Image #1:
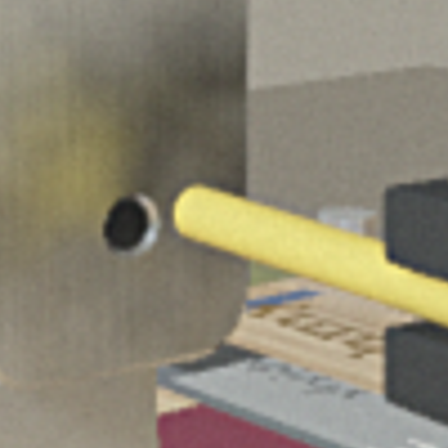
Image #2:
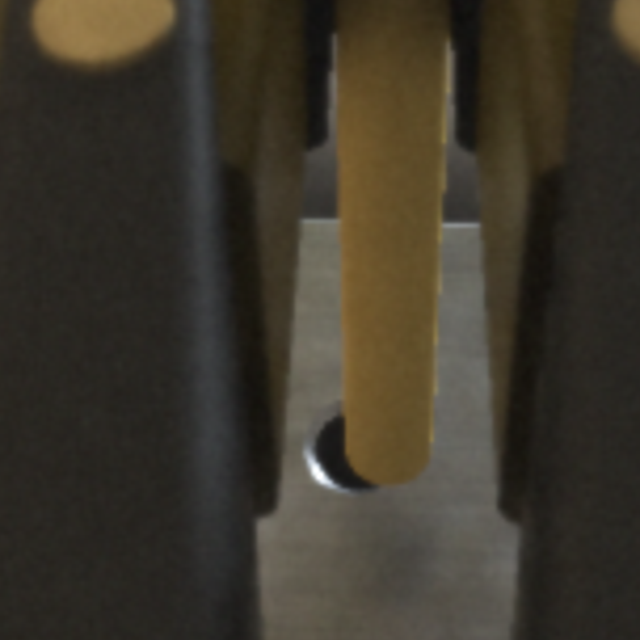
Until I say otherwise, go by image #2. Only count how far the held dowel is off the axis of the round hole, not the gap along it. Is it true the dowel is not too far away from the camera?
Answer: Yes
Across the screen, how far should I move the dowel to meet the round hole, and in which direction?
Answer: 2.7 mm to the left
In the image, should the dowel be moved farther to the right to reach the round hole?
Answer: No
